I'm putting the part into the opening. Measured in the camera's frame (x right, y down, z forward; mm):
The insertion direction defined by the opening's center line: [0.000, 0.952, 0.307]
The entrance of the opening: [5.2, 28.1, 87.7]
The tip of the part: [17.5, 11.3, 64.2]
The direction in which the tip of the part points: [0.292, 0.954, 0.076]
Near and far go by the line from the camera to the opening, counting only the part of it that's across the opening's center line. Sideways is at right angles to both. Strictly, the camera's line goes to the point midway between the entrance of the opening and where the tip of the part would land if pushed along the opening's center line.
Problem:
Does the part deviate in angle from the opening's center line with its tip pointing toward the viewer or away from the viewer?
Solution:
toward
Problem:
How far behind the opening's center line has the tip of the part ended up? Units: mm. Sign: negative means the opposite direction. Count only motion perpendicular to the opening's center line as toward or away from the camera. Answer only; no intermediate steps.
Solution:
-14.8
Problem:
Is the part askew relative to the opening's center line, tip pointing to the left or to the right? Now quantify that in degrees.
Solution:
19° right
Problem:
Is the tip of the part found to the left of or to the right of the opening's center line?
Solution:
right
